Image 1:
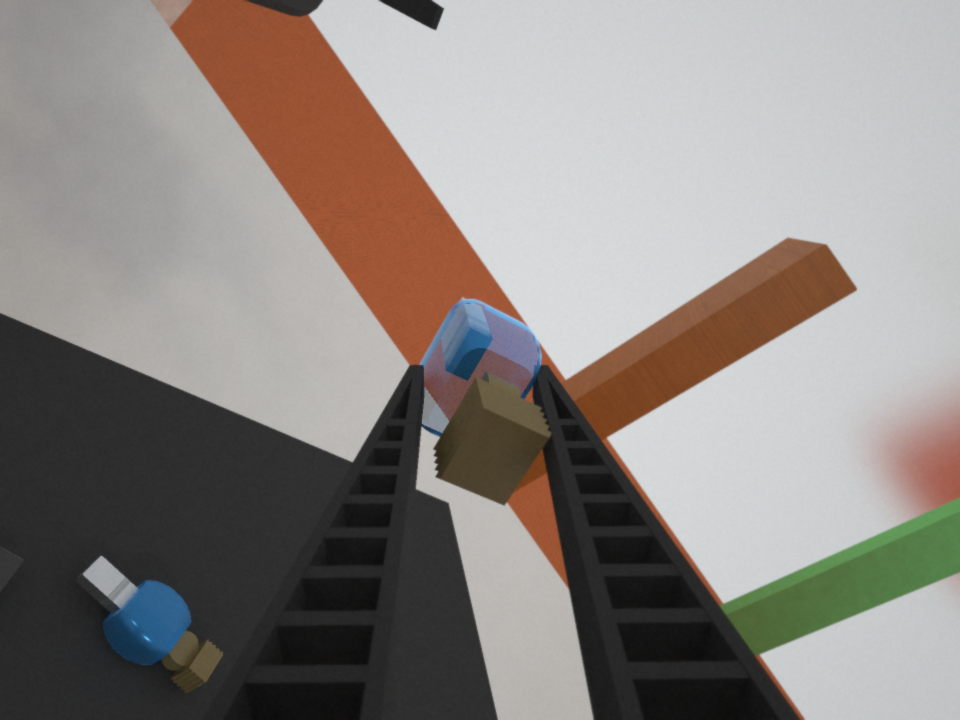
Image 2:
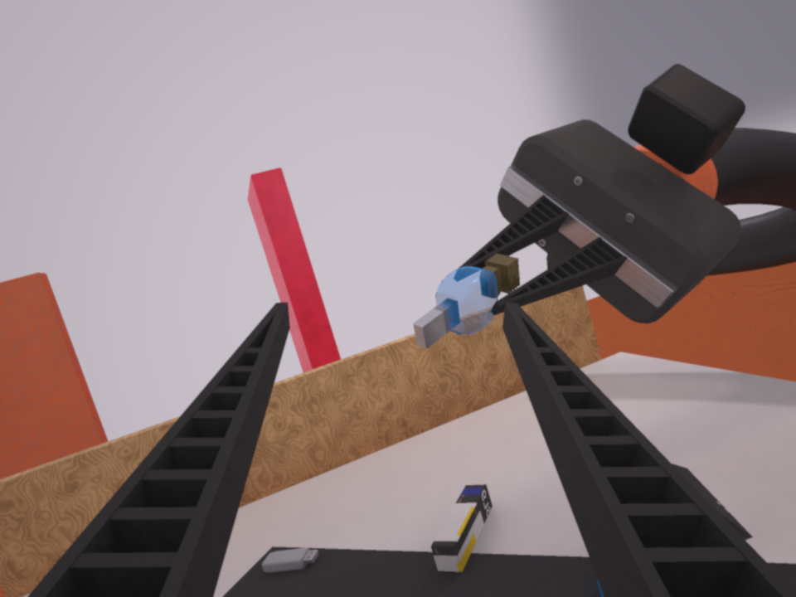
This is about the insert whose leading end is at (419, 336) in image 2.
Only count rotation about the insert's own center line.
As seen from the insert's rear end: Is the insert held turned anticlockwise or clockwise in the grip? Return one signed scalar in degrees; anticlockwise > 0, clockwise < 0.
-29
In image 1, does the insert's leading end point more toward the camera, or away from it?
Away
